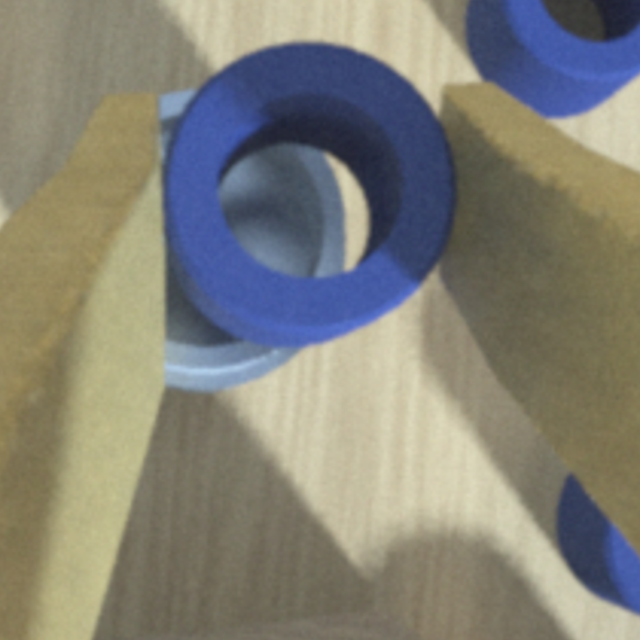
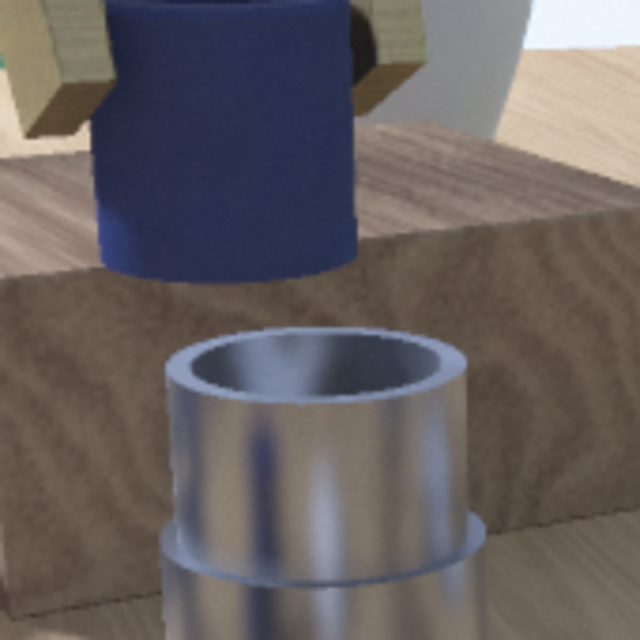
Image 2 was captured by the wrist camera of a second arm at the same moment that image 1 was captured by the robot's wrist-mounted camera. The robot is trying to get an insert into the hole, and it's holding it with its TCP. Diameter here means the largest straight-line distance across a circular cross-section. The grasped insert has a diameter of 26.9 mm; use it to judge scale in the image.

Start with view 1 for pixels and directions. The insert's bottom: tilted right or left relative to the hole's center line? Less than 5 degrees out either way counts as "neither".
neither
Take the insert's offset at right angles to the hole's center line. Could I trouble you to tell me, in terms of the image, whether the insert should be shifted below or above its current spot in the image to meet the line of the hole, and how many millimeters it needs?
Above, 1 mm
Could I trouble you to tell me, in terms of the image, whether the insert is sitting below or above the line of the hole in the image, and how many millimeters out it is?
Below, 1 mm
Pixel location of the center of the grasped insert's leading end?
[289, 221]
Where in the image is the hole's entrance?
[205, 227]
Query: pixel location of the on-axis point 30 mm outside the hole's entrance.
[210, 188]
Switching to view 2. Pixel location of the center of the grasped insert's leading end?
[229, 254]
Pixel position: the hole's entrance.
[316, 363]
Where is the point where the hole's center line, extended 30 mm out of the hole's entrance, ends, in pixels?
[305, 73]
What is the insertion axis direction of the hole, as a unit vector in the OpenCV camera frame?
[-0.01, 0.89, 0.45]
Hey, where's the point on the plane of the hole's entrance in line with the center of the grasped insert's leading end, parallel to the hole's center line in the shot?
[236, 369]
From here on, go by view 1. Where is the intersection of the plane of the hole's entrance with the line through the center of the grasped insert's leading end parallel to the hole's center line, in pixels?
[282, 235]
